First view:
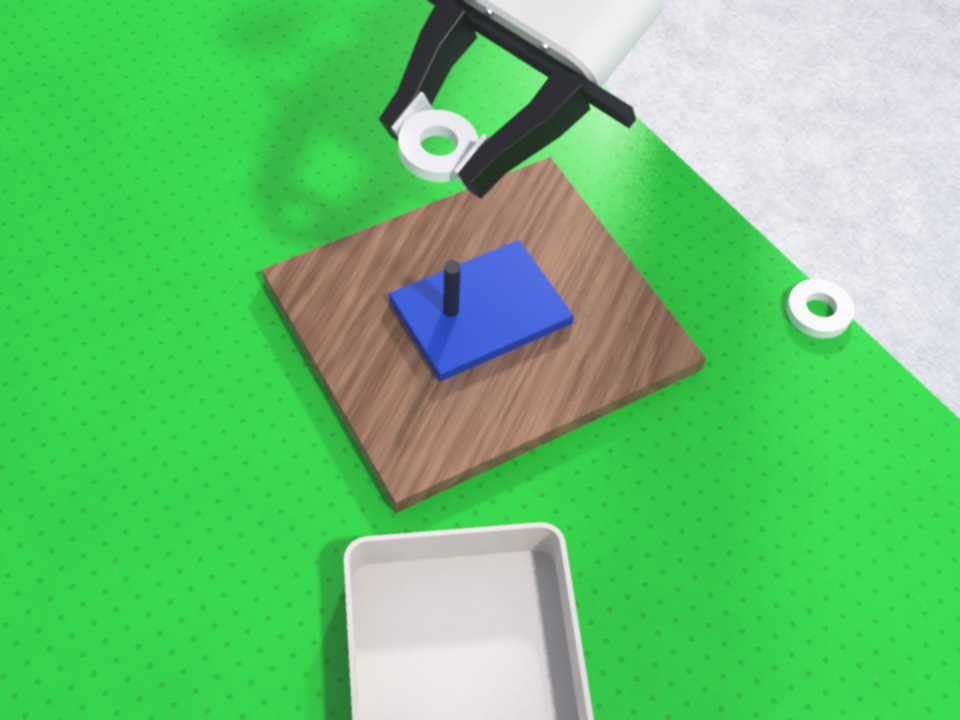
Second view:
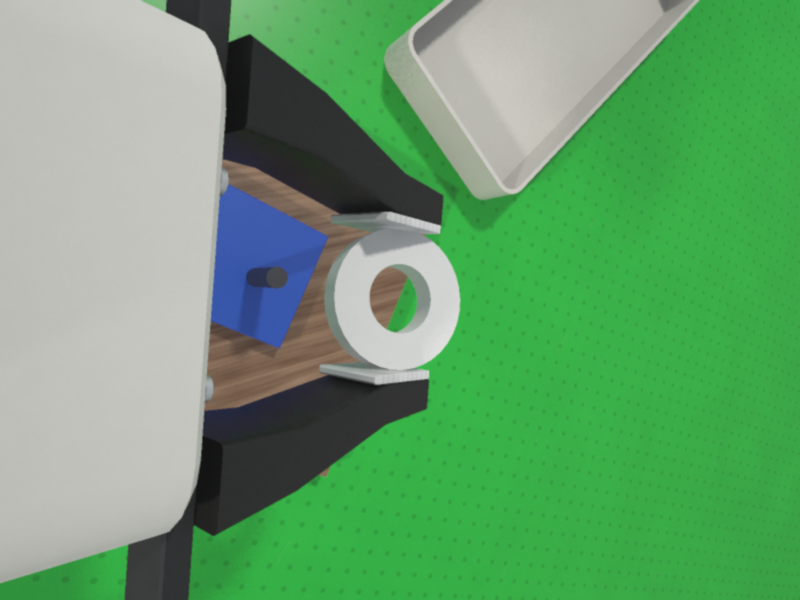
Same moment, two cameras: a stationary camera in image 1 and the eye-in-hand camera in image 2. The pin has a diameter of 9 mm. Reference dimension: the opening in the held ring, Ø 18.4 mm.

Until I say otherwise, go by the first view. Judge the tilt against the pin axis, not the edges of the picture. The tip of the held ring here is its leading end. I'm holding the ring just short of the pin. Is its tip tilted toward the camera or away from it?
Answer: Away from the camera.
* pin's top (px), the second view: (277, 277)
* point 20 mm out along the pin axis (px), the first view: (453, 242)
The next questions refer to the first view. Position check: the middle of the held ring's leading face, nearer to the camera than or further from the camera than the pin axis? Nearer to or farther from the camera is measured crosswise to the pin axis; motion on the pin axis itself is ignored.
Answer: nearer
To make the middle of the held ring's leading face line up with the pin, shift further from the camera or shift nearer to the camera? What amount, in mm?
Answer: 1.9 mm further
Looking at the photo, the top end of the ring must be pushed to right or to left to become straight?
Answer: left
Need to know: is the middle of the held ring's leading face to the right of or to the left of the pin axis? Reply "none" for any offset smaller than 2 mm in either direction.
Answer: left
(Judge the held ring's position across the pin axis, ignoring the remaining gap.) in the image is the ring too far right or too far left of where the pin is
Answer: too far left
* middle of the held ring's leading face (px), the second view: (388, 300)
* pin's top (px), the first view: (452, 266)
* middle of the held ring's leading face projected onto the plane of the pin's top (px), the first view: (435, 269)
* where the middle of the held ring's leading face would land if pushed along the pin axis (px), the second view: (293, 291)
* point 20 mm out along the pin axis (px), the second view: (291, 277)
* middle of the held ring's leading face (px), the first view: (437, 150)
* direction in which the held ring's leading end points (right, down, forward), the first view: [-0.10, 0.50, 0.86]
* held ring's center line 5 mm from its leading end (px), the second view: (396, 299)
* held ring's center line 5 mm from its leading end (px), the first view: (438, 143)
